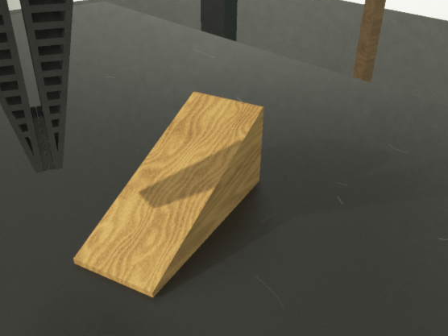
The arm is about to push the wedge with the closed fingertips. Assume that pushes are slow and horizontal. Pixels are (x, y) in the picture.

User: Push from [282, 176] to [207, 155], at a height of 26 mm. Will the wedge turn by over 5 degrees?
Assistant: Yes
